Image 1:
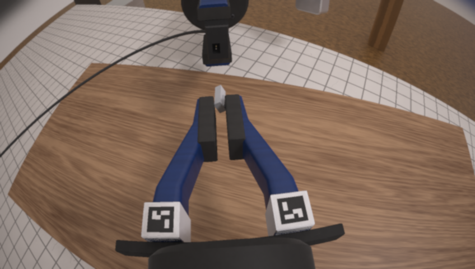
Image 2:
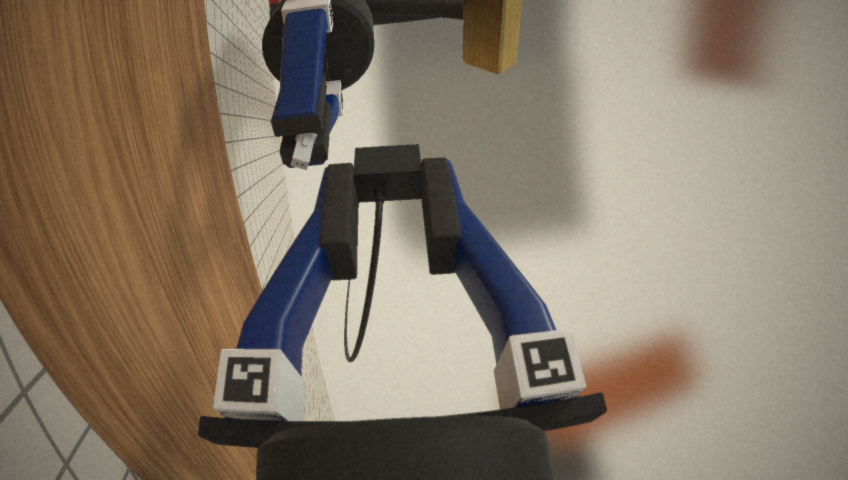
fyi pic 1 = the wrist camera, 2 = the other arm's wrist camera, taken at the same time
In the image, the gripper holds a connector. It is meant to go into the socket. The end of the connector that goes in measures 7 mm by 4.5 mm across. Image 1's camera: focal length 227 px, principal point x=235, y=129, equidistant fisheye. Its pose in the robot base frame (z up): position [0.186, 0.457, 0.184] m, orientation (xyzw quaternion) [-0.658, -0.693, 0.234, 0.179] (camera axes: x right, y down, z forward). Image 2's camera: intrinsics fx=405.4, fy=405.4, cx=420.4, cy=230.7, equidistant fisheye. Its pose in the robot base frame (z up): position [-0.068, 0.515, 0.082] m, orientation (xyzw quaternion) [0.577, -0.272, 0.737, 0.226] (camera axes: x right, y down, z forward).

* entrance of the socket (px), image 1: x=216, y=48
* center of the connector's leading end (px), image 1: x=220, y=89
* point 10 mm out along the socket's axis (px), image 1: x=216, y=55
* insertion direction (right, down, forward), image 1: [-0.08, -0.73, 0.68]
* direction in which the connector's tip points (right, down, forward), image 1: [-0.03, -0.73, 0.68]
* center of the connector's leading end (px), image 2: x=299, y=164
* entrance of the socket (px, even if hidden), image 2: x=379, y=161
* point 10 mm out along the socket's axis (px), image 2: x=379, y=145
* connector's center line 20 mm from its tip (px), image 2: x=306, y=136
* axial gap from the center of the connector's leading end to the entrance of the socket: 1.1 mm
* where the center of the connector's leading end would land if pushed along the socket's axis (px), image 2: x=299, y=166
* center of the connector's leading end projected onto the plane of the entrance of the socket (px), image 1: x=220, y=88

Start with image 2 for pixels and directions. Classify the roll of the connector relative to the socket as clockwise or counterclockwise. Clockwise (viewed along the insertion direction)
counterclockwise

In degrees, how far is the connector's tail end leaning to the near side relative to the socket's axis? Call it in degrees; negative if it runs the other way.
-3

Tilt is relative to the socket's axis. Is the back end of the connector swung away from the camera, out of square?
Yes

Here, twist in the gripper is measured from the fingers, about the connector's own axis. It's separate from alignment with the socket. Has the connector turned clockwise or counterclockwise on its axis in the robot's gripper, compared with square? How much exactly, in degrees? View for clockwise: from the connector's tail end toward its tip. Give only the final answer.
counterclockwise, 26°

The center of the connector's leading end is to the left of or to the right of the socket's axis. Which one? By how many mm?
left, 31.6 mm

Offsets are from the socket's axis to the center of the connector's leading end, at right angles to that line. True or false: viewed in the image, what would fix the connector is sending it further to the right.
True

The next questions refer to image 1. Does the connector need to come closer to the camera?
Yes.

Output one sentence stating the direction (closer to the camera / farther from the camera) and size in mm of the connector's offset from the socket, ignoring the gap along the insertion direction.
The connector is 32.1 mm farther from the camera.
